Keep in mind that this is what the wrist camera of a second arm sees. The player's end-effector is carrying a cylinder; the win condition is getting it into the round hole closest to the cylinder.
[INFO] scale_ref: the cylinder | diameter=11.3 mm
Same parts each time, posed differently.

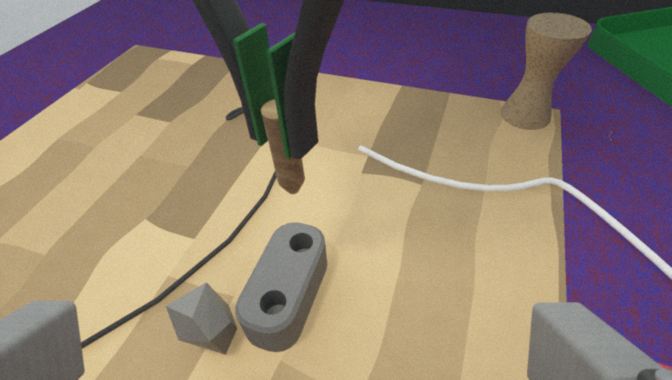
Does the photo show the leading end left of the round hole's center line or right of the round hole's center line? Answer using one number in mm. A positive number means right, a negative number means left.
0.7
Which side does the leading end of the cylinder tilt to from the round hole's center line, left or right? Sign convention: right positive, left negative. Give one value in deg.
1
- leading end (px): (293, 190)

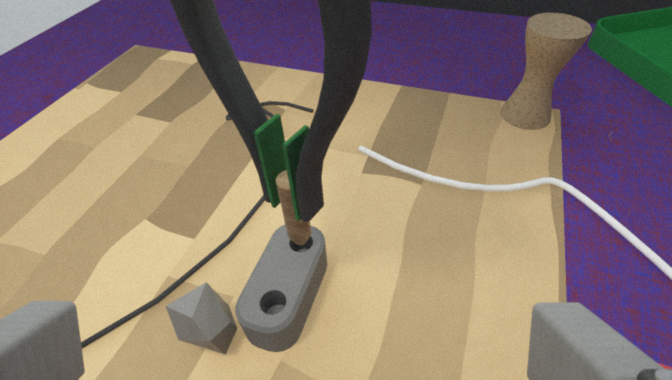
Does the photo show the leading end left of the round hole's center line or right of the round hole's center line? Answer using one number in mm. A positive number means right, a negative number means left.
0.0
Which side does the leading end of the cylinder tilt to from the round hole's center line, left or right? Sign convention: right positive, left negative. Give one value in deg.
0
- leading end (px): (300, 241)

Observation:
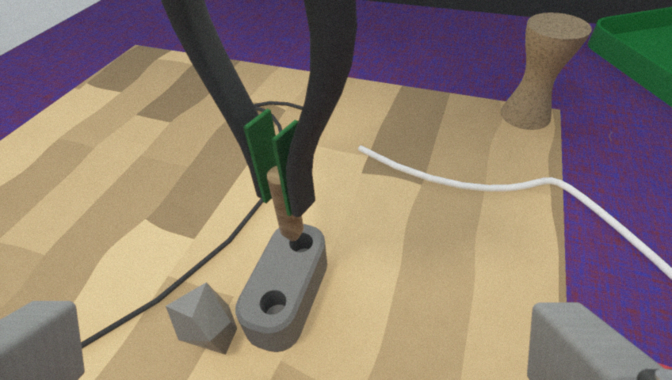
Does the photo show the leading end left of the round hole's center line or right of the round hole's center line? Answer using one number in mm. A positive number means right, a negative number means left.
-3.1
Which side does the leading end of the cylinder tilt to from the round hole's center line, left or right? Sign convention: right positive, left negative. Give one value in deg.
0
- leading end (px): (293, 237)

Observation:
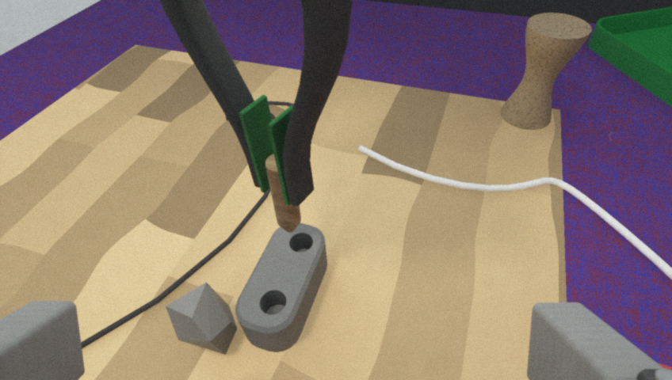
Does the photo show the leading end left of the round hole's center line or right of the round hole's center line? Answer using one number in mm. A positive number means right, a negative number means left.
-3.7
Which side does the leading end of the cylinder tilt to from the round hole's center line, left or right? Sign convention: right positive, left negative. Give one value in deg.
-1
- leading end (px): (290, 228)

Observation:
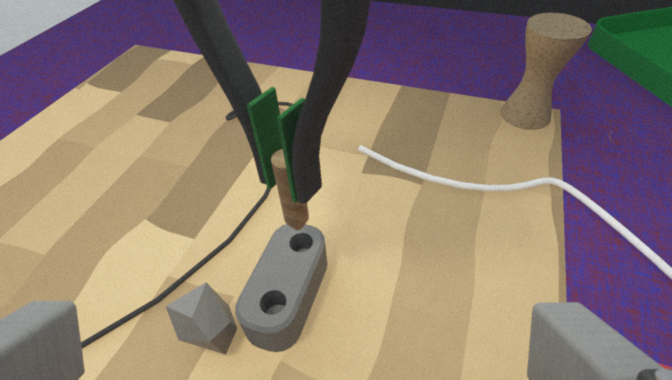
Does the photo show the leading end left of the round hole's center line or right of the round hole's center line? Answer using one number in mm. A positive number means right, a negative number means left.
0.0
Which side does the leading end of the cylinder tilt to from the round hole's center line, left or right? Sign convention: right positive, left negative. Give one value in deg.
0
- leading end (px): (298, 226)

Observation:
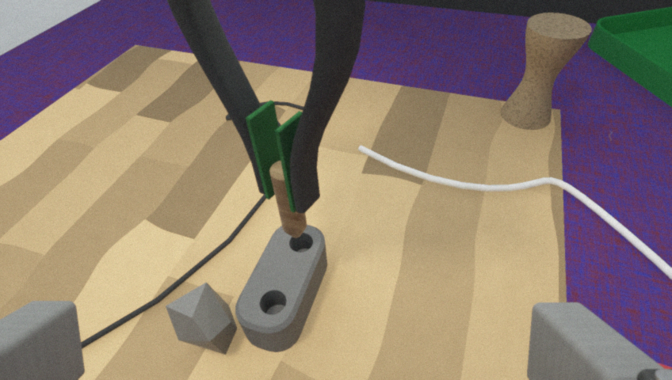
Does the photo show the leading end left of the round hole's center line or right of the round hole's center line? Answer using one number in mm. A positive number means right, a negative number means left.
-1.5
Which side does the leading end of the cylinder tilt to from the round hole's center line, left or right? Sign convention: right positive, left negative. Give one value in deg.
0
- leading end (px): (296, 233)

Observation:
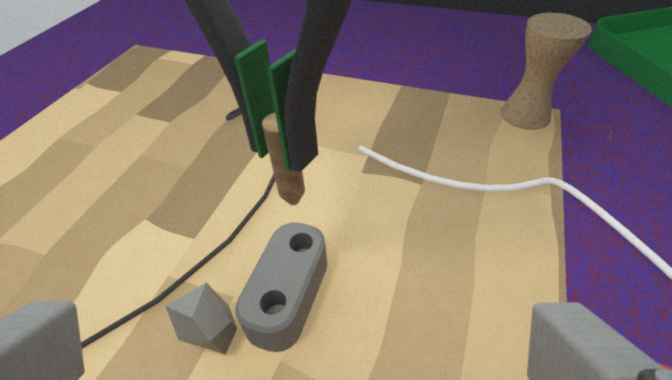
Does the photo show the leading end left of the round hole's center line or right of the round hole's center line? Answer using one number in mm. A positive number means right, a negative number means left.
0.0
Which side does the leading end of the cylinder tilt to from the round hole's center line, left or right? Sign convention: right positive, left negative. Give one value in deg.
1
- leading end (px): (293, 201)

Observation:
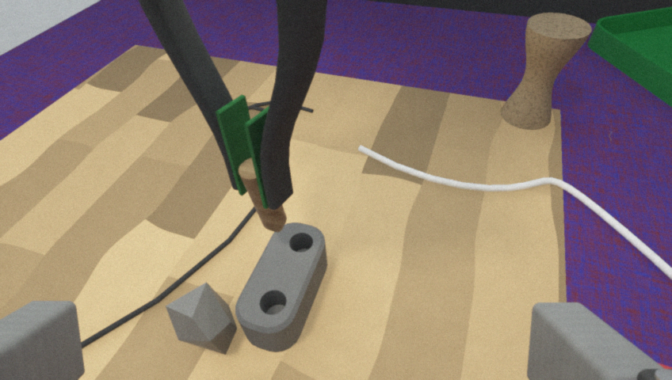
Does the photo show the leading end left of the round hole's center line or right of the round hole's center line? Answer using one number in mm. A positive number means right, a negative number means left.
-9.3
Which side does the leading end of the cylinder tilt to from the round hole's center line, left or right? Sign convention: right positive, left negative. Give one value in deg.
5
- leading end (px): (277, 228)
